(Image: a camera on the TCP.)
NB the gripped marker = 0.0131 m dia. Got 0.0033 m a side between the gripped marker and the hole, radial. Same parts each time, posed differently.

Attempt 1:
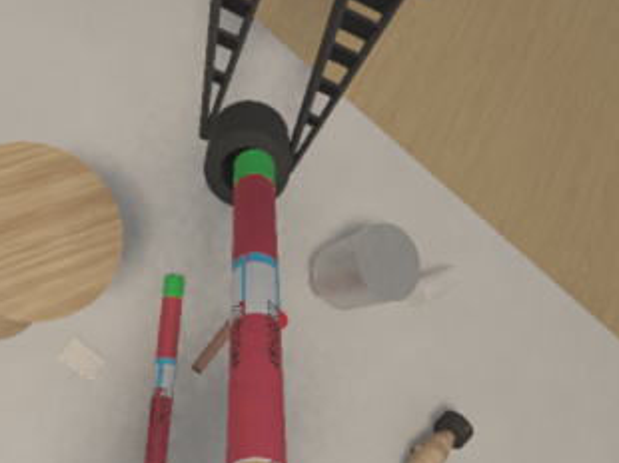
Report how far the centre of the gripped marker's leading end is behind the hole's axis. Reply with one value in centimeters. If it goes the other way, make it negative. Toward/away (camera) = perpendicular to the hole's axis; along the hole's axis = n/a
-1.58

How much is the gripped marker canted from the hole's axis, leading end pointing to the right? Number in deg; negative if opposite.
-2
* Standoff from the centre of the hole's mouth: 2.67 cm

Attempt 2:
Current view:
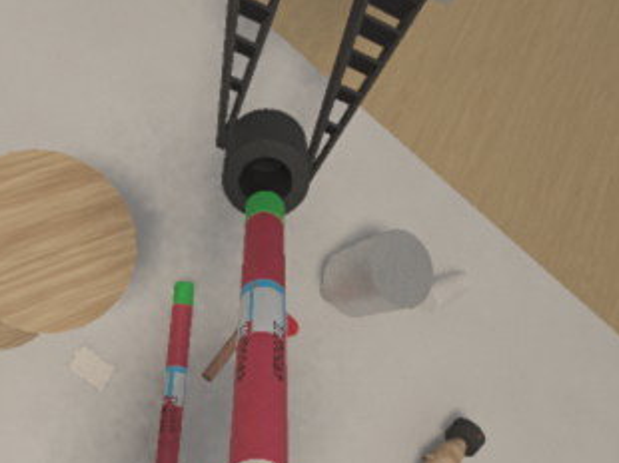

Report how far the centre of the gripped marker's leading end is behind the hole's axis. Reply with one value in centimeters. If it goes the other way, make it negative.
0.00

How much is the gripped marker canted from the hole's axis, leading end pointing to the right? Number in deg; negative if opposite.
0
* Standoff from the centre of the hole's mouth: 1.91 cm

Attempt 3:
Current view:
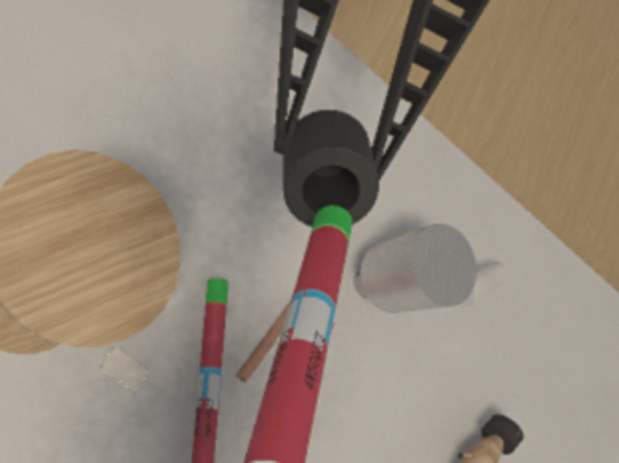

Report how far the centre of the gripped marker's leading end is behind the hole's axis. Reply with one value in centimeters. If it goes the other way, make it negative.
1.05

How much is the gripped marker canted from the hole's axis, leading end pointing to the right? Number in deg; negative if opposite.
9
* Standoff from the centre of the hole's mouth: 0.28 cm

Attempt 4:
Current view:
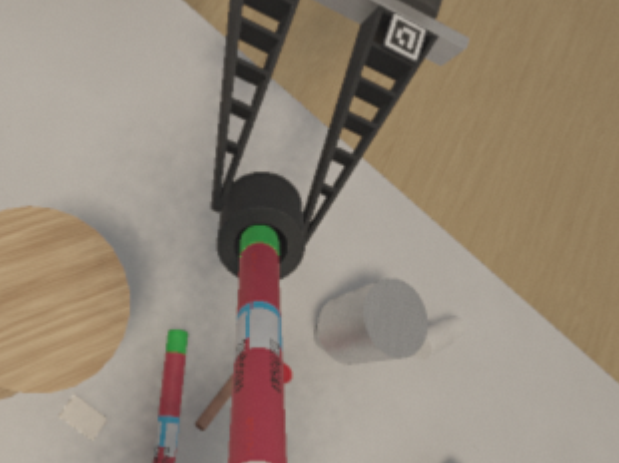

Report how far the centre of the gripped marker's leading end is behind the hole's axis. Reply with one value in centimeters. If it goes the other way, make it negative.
-0.56

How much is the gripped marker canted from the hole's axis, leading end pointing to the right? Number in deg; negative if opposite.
0
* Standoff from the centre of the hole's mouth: 0.52 cm

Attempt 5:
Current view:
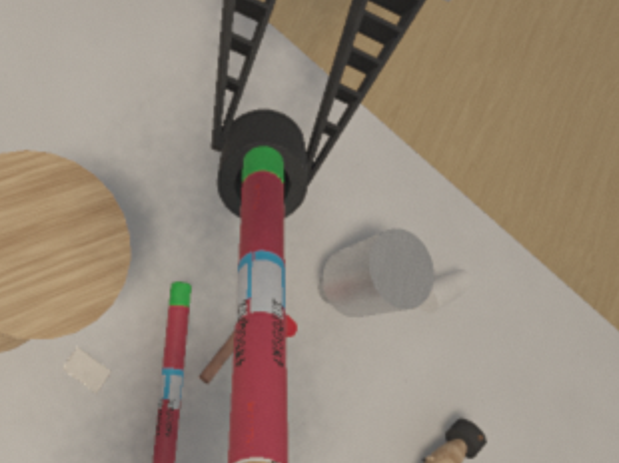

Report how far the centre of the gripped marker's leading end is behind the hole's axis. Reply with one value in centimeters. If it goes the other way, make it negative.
-1.48

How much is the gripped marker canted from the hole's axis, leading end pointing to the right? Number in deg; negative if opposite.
0
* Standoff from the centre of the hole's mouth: 1.18 cm

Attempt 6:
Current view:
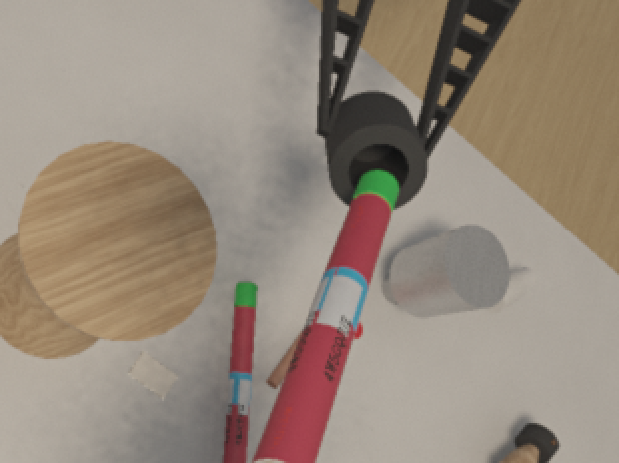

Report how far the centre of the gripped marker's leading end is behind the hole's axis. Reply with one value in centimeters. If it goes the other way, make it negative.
0.32

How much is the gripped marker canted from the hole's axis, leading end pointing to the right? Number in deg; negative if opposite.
17
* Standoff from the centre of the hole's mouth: 0.41 cm

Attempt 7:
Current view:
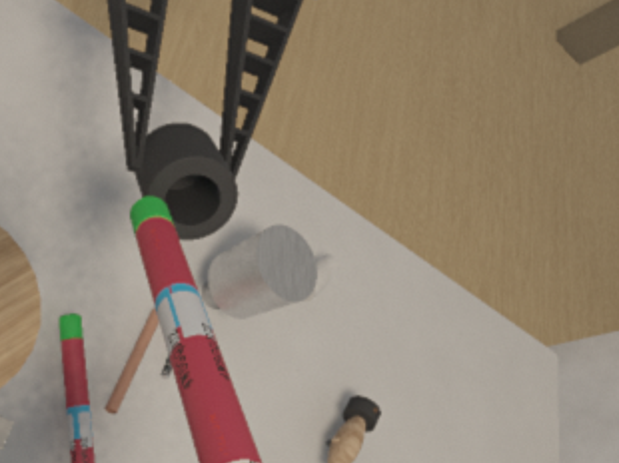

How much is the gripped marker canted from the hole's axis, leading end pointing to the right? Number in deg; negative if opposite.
0
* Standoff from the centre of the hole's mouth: 0.10 cm

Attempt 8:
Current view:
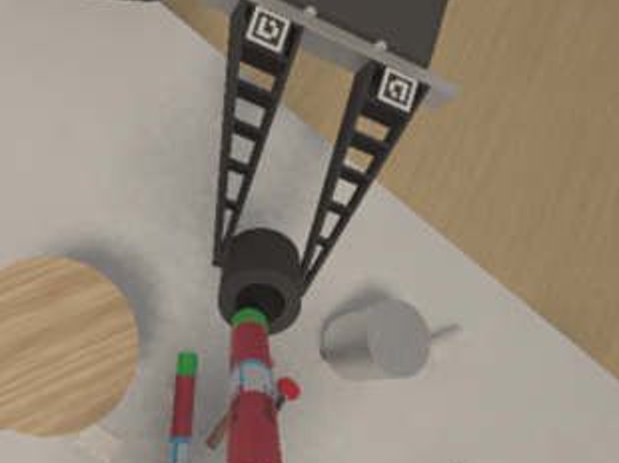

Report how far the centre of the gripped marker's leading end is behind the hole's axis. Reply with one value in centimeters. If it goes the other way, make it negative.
0.04

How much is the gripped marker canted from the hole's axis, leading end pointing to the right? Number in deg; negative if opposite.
-2
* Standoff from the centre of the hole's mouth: 1.25 cm
